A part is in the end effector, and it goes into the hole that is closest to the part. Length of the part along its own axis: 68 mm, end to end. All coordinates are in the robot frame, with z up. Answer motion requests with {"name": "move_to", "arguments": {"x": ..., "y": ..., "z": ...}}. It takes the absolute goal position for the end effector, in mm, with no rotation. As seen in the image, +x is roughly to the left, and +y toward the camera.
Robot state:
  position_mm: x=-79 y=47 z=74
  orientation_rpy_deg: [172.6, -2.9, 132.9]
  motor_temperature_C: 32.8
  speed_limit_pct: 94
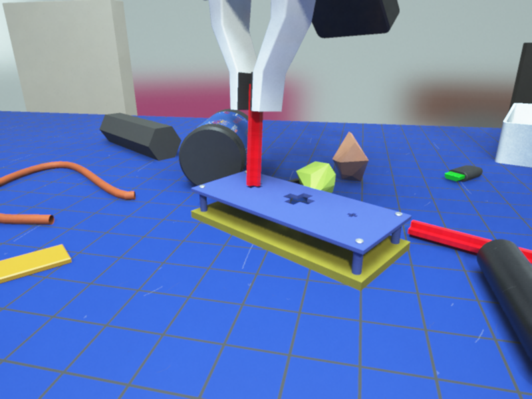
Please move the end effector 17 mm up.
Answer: {"name": "move_to", "arguments": {"x": -79, "y": 47, "z": 91}}
